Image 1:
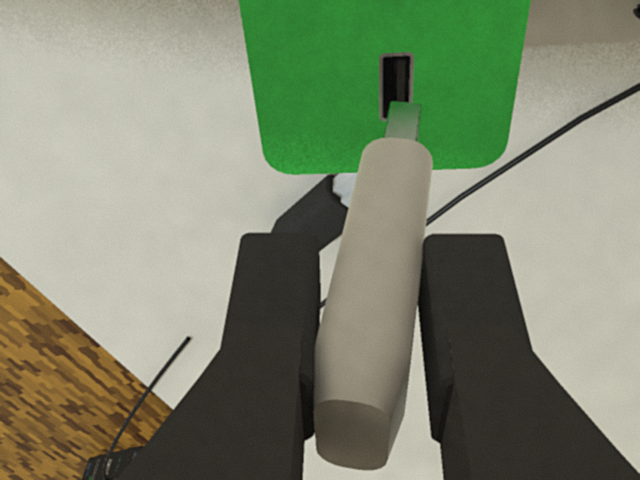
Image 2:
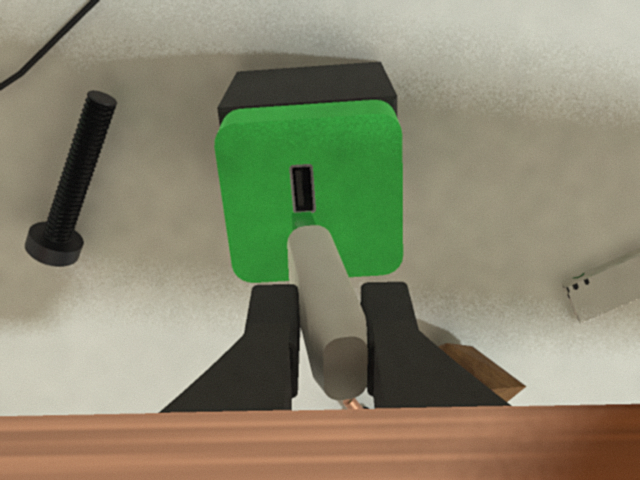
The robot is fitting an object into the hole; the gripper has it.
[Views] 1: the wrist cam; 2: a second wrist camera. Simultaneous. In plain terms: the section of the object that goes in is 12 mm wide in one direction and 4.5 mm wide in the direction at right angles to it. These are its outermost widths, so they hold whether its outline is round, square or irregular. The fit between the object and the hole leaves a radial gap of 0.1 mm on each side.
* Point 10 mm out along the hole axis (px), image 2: (302, 204)
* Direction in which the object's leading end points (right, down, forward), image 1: [0.20, -0.69, 0.70]
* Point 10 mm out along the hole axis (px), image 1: (399, 118)
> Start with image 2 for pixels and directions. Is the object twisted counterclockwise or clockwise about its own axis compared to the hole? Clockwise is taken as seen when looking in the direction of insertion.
Clockwise
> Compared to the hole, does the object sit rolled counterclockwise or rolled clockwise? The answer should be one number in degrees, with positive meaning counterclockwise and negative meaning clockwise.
-2.5
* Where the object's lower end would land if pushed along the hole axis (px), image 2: (303, 201)
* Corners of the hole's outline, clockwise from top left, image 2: (291, 167), (310, 166), (313, 210), (295, 211)
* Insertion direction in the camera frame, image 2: [0.00, -0.45, 0.89]
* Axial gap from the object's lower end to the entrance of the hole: 0.020 m
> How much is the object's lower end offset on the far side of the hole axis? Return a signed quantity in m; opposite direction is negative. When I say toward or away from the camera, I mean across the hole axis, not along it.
0.003
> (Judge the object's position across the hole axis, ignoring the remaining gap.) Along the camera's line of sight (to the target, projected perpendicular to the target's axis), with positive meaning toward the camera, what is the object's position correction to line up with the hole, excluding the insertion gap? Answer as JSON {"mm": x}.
{"mm": 3}
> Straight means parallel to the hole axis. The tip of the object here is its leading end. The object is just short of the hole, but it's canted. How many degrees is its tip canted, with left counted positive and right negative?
+8.9°
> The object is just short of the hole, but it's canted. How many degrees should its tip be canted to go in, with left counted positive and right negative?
-8.9°
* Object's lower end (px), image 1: (403, 136)
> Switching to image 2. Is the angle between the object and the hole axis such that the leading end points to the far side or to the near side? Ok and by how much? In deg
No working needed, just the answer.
1.1° to the far side
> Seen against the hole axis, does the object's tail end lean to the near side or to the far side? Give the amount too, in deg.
1.1° to the near side
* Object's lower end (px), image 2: (302, 235)
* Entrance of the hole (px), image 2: (302, 189)
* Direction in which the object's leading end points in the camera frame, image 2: [-0.16, -0.44, 0.89]
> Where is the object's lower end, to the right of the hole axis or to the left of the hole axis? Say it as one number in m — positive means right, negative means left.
0.000
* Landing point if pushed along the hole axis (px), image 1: (396, 70)
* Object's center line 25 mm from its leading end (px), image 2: (319, 289)
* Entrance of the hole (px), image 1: (396, 88)
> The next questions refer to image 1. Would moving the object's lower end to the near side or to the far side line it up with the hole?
Far side
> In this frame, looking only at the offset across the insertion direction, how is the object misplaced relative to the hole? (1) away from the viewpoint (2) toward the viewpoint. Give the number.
2
